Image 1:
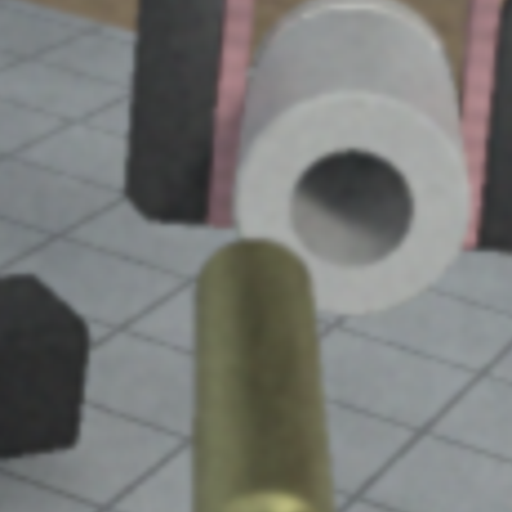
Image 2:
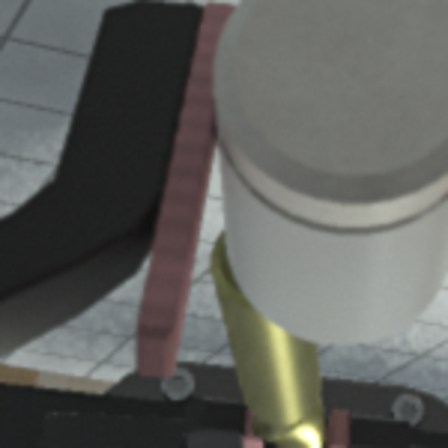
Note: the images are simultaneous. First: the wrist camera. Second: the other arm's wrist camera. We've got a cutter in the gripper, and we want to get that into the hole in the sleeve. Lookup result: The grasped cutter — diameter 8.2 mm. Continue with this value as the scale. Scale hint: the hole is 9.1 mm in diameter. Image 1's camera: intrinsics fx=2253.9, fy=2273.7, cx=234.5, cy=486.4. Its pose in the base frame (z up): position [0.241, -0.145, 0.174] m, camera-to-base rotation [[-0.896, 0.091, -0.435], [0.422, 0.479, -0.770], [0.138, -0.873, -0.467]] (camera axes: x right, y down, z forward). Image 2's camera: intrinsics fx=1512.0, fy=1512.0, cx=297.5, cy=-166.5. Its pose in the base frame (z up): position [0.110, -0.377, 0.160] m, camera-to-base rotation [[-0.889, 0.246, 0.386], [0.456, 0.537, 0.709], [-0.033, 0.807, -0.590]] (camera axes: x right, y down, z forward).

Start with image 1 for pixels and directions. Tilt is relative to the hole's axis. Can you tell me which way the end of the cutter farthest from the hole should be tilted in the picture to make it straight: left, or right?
Left
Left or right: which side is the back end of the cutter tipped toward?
Right
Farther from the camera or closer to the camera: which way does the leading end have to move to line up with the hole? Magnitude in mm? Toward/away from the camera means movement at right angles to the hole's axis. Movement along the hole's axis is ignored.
2 mm closer
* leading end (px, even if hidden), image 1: (254, 288)
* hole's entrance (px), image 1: (351, 209)
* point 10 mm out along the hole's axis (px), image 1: (352, 261)
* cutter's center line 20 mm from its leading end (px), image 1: (259, 421)
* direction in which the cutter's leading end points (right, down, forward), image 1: [-0.01, -0.48, 0.88]
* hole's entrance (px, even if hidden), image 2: (339, 233)
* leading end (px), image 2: (258, 257)
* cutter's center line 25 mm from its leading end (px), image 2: (275, 349)
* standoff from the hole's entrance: 12 mm
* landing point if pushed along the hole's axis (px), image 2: (256, 201)
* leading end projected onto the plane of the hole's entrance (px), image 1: (259, 225)
